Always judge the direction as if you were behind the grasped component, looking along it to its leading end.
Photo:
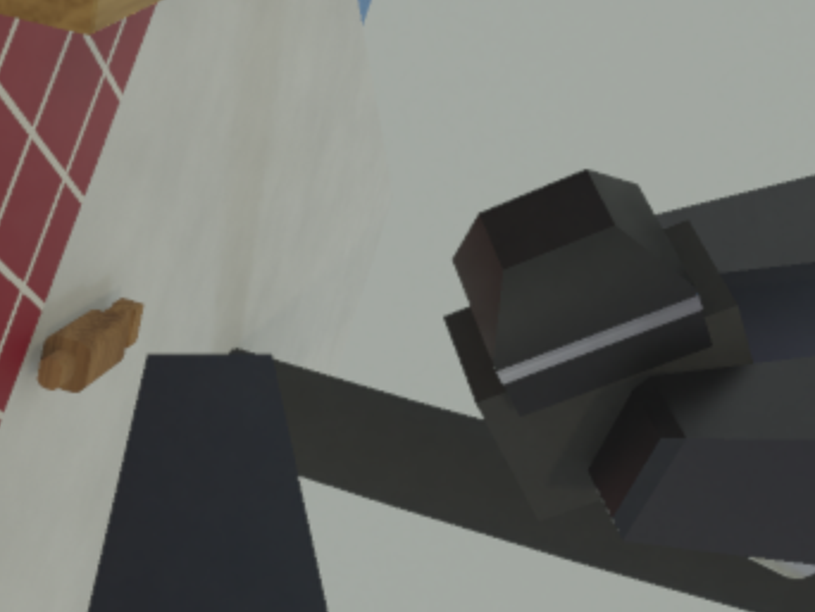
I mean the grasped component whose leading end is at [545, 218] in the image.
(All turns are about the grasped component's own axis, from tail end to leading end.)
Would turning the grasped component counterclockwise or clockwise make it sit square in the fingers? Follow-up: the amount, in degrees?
3 degrees clockwise
